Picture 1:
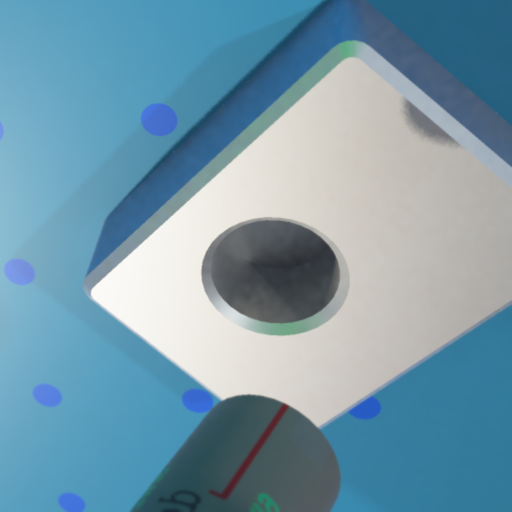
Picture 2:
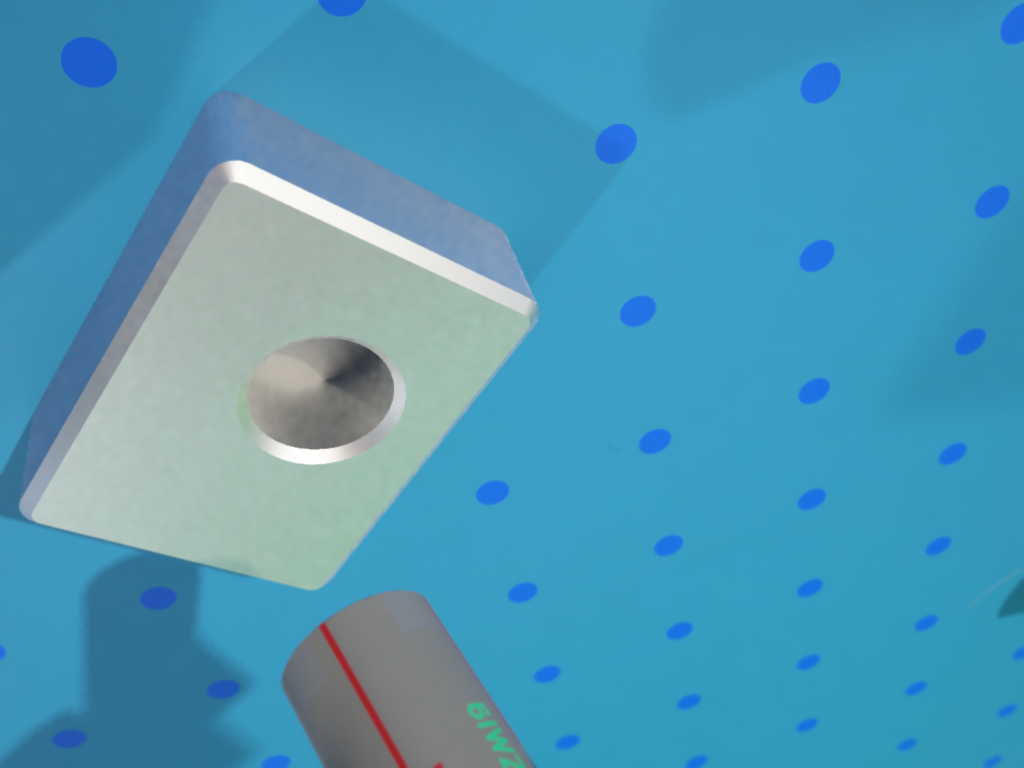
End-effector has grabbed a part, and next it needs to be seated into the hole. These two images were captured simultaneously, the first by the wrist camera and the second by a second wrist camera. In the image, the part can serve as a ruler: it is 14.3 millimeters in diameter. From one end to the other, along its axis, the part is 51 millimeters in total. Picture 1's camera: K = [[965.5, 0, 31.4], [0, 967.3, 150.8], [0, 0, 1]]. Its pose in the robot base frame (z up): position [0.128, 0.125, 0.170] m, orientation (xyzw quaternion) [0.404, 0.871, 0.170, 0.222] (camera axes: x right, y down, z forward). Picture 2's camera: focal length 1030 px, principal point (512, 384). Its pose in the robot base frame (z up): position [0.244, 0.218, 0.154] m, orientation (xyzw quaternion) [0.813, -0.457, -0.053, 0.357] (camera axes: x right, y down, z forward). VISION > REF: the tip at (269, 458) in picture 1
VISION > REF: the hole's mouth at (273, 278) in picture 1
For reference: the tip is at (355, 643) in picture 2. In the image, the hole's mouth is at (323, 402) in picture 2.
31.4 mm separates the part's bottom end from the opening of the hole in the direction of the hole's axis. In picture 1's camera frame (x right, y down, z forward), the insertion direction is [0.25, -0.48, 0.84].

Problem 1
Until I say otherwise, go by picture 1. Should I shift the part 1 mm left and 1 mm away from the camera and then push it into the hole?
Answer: No. Tilt the part's tail end 18° right and 9° away from the camera, pivoting on its tip. Then make that move, and slide it straight in.
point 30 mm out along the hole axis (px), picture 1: (262, 454)
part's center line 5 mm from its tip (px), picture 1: (250, 486)
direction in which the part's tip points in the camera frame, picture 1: [0.55, -0.30, 0.78]
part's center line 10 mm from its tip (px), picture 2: (411, 737)
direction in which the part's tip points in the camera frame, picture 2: [-0.54, -0.64, 0.55]
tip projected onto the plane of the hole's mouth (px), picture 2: (319, 410)
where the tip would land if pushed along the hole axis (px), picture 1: (279, 272)
